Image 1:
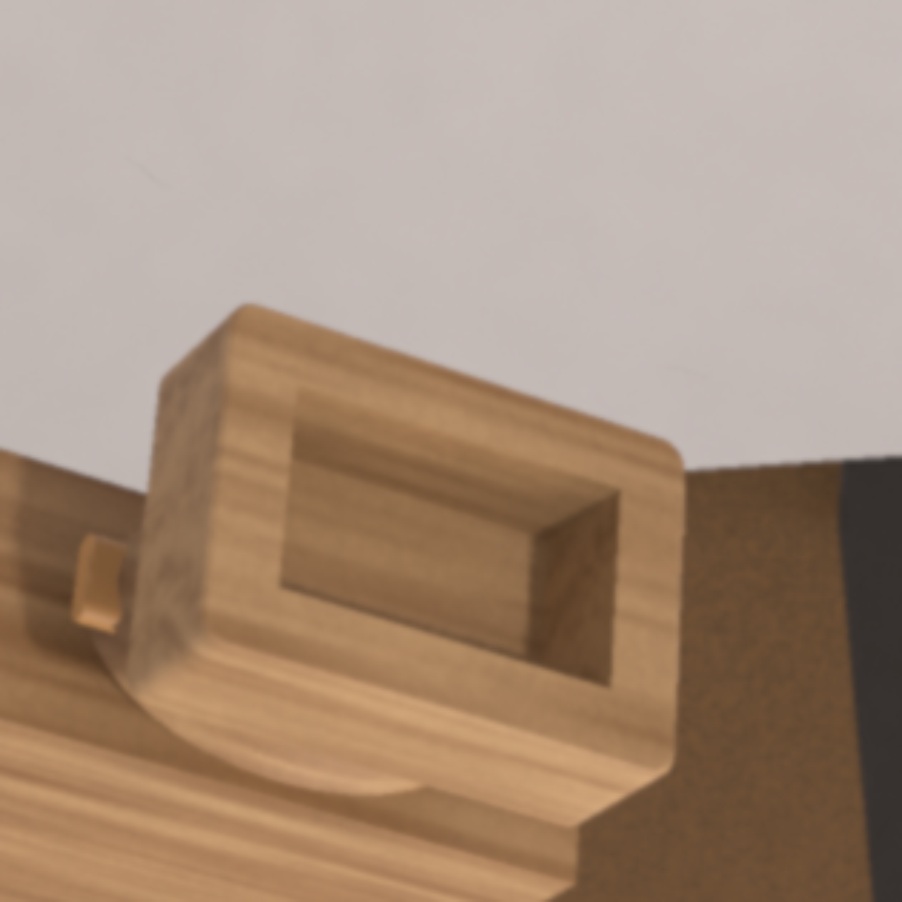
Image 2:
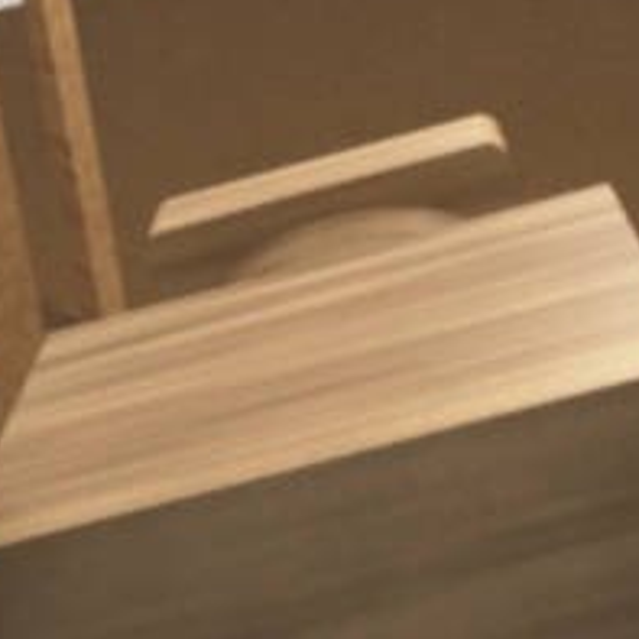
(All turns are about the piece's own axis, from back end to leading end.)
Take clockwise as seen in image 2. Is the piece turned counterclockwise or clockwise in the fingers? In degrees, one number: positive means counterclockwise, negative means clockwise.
15
